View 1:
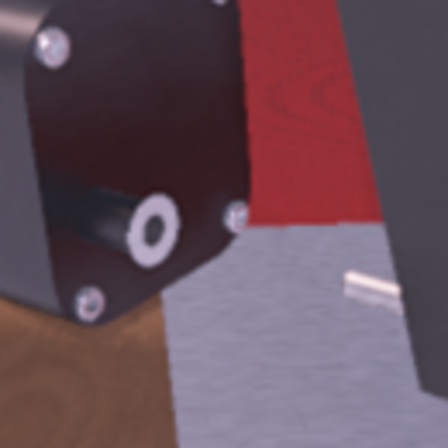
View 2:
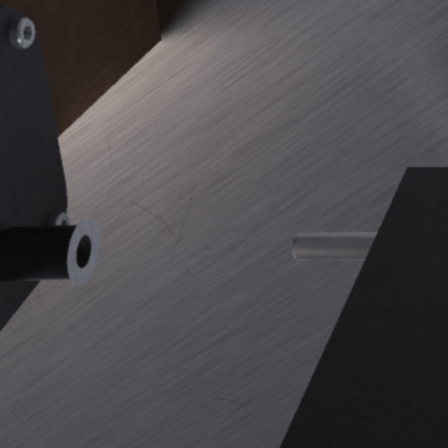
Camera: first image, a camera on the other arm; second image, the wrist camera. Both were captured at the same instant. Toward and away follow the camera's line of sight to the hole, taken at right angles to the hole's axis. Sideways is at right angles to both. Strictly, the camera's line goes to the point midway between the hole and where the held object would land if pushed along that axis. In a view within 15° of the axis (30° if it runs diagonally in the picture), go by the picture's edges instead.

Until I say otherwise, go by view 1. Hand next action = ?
It's lined up and straight, so slide it straight in.

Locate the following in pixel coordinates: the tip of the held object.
[349, 282]

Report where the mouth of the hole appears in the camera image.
[153, 230]

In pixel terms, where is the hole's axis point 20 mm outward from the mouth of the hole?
[271, 262]

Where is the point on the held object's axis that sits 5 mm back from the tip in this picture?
[383, 292]

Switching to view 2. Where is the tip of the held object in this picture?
[294, 246]

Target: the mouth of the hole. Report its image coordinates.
[83, 251]

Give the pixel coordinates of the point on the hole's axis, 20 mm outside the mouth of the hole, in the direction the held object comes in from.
[215, 247]

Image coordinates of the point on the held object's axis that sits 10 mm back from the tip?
[360, 246]

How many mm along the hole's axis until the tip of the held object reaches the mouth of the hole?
32 mm

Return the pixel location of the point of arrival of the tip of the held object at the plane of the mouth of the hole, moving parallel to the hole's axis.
[82, 252]

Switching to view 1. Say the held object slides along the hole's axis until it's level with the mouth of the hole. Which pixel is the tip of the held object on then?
[153, 228]

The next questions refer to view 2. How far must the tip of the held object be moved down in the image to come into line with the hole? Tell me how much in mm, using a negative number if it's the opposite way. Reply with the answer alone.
0
